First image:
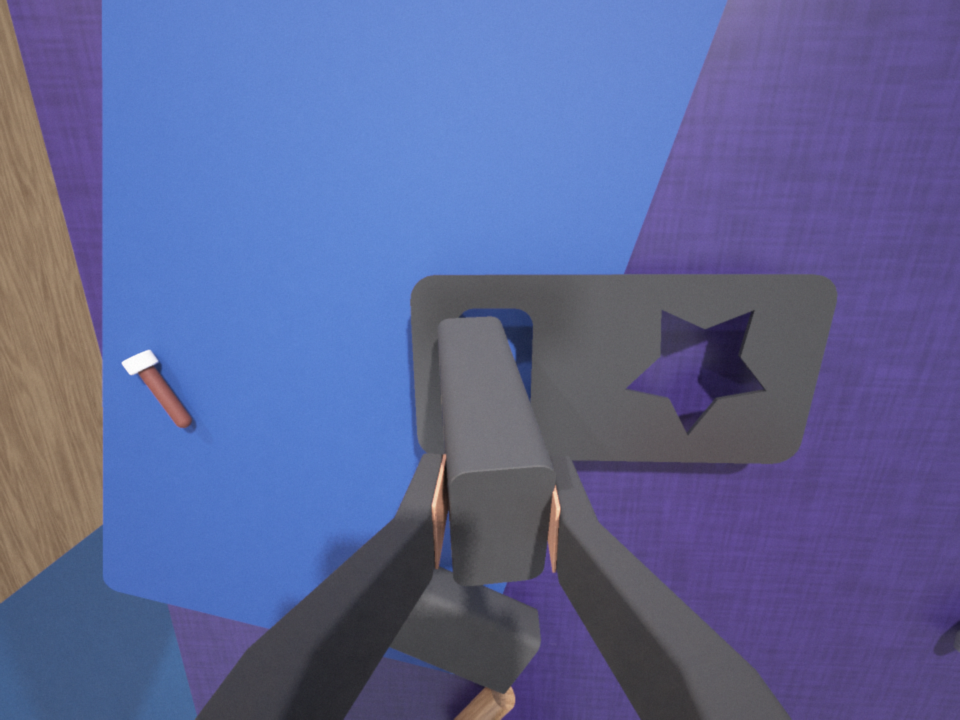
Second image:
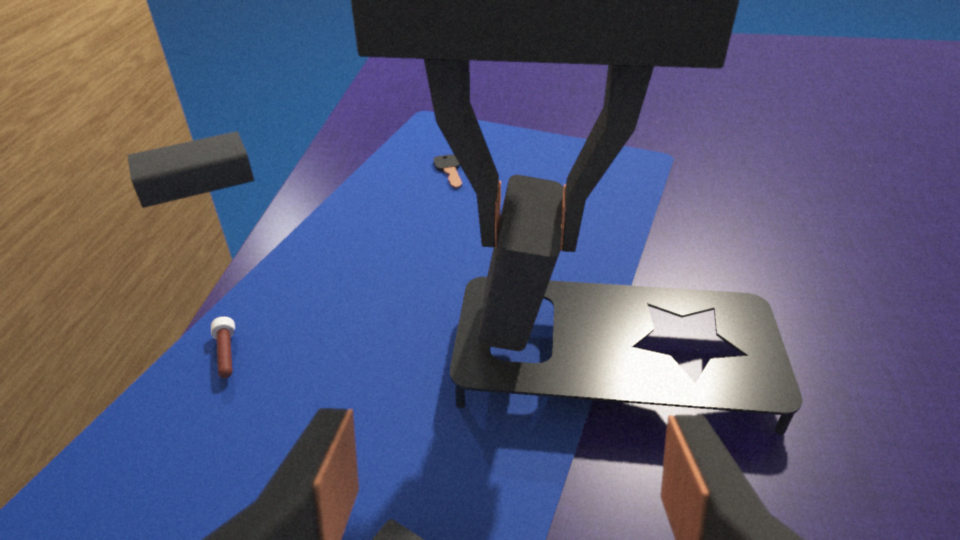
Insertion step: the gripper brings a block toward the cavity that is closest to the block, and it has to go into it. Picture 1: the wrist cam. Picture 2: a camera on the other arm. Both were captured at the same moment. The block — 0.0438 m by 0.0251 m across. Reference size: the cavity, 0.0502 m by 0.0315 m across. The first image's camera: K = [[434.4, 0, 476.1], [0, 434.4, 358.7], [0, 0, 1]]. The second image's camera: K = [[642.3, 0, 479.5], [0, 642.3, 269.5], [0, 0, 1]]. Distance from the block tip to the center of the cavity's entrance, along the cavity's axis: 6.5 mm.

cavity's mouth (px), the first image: [494, 367]
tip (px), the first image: [470, 366]
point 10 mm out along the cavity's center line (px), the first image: [494, 375]
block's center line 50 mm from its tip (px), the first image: [486, 450]
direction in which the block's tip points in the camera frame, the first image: [-0.11, -0.51, 0.85]
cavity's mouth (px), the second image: [523, 326]
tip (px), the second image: [505, 312]
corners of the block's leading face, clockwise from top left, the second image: [486, 275], [531, 283], [525, 353], [476, 344]
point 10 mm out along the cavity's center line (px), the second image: [523, 312]
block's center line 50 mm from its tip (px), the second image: [521, 255]
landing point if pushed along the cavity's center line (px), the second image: [505, 321]
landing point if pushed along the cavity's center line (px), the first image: [471, 361]
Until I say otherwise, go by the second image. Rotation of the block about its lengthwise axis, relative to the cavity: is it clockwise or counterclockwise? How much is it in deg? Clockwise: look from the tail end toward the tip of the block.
0°
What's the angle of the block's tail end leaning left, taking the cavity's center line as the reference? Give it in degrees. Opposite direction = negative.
-8
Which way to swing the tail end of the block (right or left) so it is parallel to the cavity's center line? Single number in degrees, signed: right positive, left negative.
-8
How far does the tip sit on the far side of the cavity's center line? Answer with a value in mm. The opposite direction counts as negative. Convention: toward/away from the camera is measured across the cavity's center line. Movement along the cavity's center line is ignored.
3.1
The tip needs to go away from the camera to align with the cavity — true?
no
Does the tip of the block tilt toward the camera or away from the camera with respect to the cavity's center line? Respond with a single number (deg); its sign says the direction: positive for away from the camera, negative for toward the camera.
14
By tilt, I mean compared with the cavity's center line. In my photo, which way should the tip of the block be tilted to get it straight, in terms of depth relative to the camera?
Toward the camera
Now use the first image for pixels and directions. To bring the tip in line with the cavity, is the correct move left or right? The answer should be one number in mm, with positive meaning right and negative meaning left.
10.0
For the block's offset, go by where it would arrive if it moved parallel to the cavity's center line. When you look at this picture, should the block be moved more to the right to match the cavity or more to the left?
right
